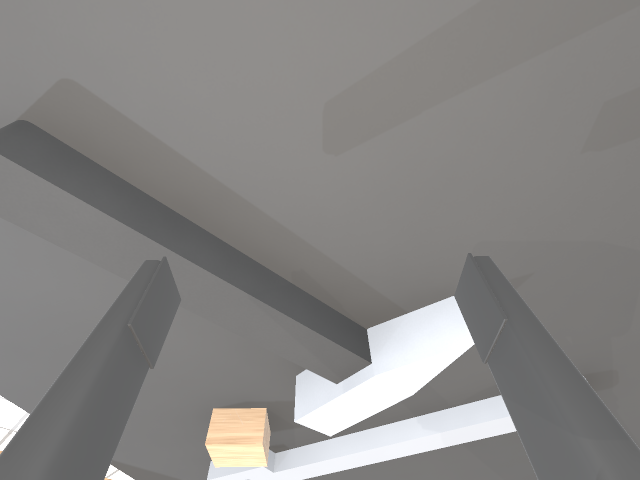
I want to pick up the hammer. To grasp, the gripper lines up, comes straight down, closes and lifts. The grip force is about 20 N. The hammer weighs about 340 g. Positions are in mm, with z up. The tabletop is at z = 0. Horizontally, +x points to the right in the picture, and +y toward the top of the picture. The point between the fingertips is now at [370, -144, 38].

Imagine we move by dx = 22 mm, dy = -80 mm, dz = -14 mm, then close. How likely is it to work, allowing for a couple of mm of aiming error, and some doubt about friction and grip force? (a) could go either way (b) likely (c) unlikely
a
